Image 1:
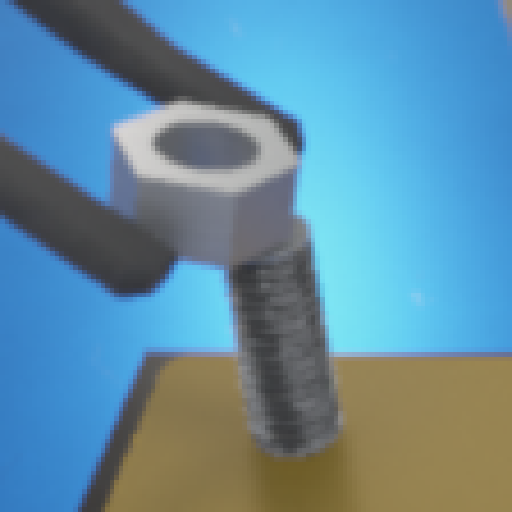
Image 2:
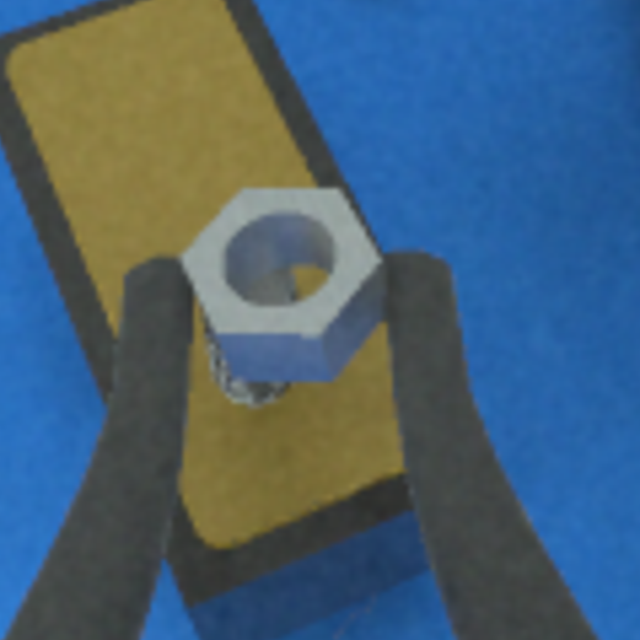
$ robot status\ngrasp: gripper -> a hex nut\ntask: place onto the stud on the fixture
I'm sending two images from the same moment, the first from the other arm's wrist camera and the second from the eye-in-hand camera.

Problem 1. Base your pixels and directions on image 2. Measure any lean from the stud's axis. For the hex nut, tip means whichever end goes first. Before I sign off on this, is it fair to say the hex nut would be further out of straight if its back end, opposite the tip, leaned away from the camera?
Yes
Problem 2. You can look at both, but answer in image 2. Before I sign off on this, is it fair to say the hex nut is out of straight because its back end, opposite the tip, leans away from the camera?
Yes
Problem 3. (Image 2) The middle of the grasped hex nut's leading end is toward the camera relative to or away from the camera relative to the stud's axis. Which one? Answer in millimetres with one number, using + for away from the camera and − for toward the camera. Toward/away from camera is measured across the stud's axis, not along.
-4.3
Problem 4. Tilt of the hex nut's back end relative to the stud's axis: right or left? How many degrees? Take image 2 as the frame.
left, 7.8°
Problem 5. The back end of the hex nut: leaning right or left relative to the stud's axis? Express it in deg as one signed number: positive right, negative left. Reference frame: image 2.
-7.8
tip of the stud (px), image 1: (263, 231)
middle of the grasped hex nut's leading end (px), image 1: (198, 222)
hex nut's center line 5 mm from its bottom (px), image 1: (203, 177)
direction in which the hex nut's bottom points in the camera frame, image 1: [-0.08, 0.92, 0.39]
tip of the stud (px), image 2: (246, 282)
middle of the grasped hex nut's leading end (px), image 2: (293, 310)
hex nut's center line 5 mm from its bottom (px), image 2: (285, 280)
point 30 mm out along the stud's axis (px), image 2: (232, 128)
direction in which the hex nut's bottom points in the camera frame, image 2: [0.15, 0.57, 0.81]
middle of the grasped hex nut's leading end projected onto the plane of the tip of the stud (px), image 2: (293, 320)
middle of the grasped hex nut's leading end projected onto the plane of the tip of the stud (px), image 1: (203, 246)
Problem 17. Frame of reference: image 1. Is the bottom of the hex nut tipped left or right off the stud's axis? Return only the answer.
left
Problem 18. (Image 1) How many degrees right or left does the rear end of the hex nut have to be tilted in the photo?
14.0° left.
